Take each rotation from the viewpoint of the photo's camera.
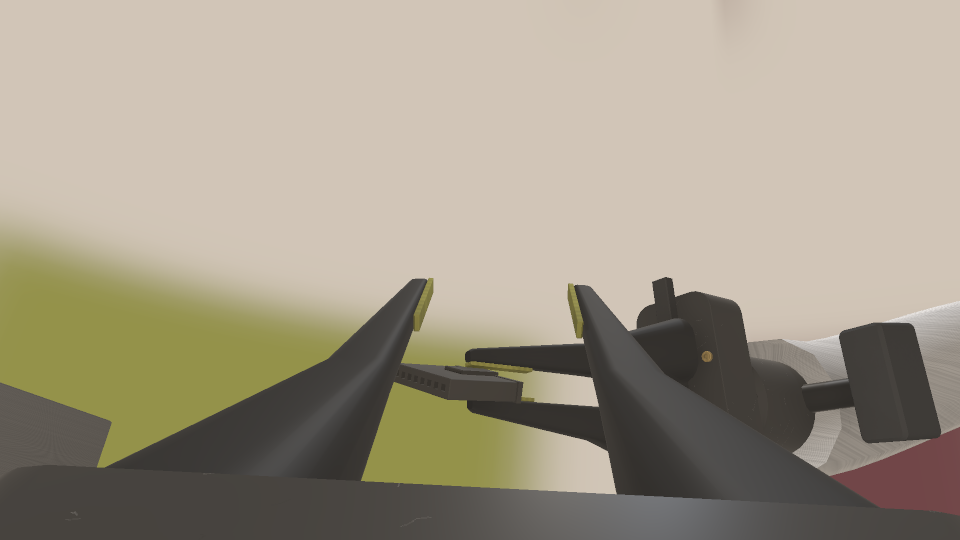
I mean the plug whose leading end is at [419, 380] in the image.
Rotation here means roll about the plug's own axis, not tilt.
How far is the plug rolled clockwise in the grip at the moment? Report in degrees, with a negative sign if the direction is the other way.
19.2

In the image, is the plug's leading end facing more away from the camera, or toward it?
Toward
